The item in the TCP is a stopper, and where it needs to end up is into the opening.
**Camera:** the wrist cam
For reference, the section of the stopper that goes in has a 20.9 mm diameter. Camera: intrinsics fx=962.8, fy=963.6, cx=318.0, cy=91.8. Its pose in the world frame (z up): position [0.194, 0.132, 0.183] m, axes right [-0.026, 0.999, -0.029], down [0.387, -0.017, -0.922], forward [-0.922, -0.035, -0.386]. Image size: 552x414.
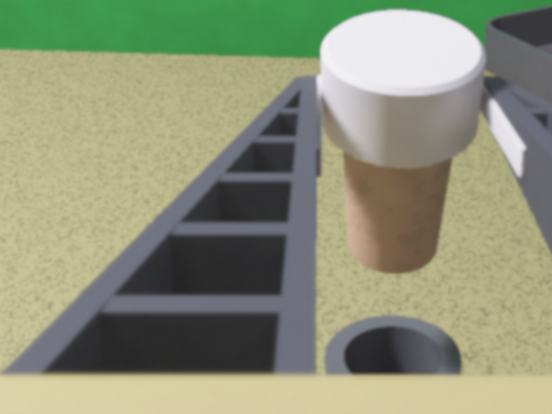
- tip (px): (392, 243)
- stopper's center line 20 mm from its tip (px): (396, 164)
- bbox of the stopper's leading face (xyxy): [348, 214, 437, 274]
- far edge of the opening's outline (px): (392, 326)
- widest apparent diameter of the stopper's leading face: 89 px
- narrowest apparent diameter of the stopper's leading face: 59 px
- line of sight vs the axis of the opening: 52 degrees
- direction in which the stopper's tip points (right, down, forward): [0.00, 0.84, 0.54]
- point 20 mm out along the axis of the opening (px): (392, 277)
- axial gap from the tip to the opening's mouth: 28.2 mm
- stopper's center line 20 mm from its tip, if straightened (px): (392, 155)
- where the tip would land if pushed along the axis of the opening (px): (392, 356)
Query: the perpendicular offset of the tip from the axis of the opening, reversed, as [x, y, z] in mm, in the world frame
[0.0, 0.0, 0.0]
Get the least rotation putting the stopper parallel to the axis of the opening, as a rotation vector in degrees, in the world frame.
[2, -10, 0]
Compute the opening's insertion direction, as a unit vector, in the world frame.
[0.00, 0.00, -1.00]
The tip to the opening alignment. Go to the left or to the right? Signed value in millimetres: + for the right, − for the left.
0.0
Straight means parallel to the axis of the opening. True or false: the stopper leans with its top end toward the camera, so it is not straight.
True
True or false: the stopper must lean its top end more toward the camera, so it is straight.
False
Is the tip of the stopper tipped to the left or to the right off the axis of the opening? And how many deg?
2 degrees left
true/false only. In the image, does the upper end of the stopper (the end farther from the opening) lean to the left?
false
